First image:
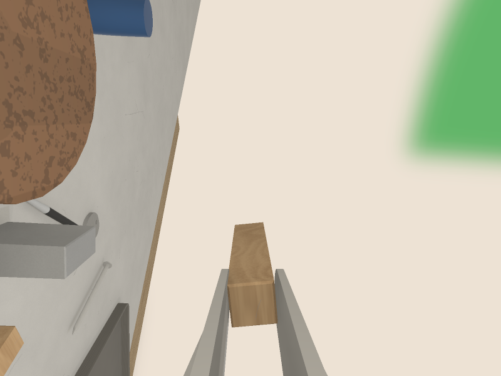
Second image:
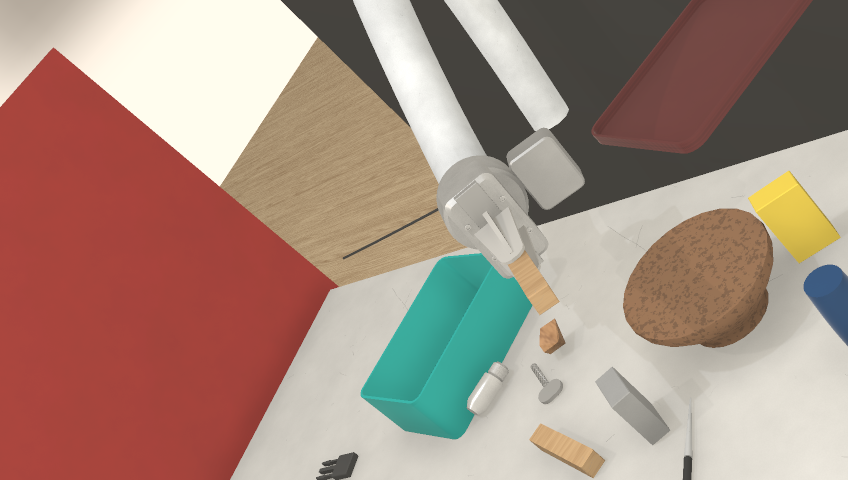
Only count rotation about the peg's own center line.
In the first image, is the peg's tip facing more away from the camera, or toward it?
Away

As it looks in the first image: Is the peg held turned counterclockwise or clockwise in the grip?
Counterclockwise

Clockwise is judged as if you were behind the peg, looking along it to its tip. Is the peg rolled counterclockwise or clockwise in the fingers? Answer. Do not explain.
Counterclockwise
